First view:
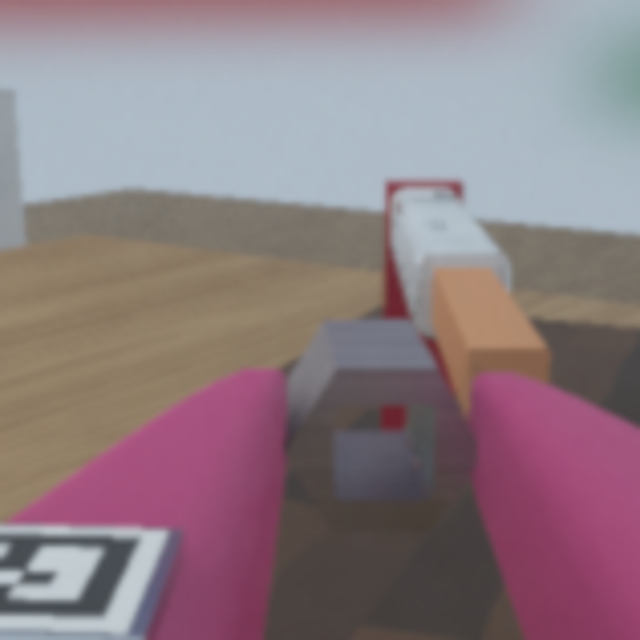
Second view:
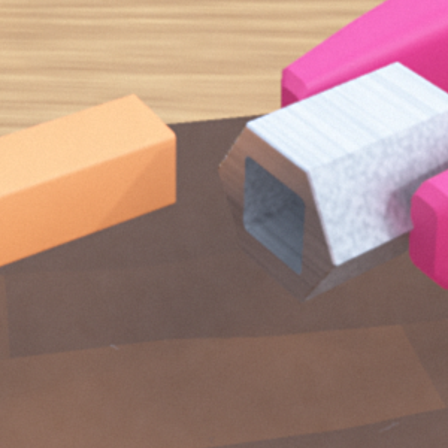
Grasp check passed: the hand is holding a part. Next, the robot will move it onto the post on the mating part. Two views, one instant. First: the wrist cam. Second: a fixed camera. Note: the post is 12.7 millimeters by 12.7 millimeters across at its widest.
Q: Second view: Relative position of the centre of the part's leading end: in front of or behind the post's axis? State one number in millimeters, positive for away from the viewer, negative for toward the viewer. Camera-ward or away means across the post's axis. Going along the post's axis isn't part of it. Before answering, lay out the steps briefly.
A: The second view: leading end at (273, 214), post at (153, 148)
The first view: leading end at (364, 392), post at (507, 386)
Let g be the gap along the axis, d the offset away from the second view's camera, and s the offset downward in the second view
s ≈ 14.6 mm
In the second view it looks 12.5 mm out along the axis: 0.92 g - 0.4 d + 0.02 s = 12.5
In the first view it looks -8.8 mm out along the axis: 0.32 g + 0.89 d + 0.33 s = -8.8
Solving: g = 5.7 mm, d = -17.4 mm
Answer: -17.4
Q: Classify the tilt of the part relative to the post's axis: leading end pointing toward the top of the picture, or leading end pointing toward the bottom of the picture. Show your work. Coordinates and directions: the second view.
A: Leading end at (273, 214)
20 mm back along its center line: (383, 165)
If it were straight, that would be at (390, 170)
The difference has a component of 6.6 px toward the top of the picture
At about 7.03 px/mm, that's 6.6 / 7.03 = 0.9 mm
Its tail end leans asin(0.9 / 20) = 3° that way, so its leading end points toward the bottom of the picture
Answer: Down
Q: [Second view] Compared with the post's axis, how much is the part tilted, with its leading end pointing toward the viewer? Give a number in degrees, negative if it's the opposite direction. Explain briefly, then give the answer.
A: Leading end at (273, 214)
20 mm back along its center line: (383, 165)
If it were straight, that would be at (390, 170)
The difference has a component of 3.8 px away from the viewer
At about 3.79 px/mm, that's 3.8 / 3.79 = 1.0 mm
Its tail end leans asin(1.0 / 20) = 3° that way, so its leading end points toward the viewer
Answer: +3
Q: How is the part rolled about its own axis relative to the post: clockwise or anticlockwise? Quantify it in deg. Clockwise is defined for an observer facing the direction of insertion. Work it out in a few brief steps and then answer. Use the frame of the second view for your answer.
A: Across its leading end, its midline runs from (219, 171) to (331, 262)
Matched to the post, that would run from (219, 170) to (331, 263)
So it's rolled about 1° clockwise
Answer: Clockwise, 1°
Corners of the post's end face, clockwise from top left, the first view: (468, 347), (550, 348), (545, 425), (465, 424)
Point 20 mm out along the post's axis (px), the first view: (528, 428)
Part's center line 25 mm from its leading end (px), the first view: (382, 447)
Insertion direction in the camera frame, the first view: [0.07, -0.29, 0.96]
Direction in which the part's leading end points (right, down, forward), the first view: [0.00, -0.28, 0.96]
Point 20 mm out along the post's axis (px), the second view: (267, 109)
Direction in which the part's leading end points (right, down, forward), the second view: [-0.84, 0.33, -0.44]
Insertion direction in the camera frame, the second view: [-0.87, 0.29, -0.39]
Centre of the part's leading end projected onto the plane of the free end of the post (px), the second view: (237, 228)
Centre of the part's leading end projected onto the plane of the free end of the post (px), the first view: (364, 381)
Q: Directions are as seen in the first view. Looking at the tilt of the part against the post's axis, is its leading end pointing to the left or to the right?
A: Left
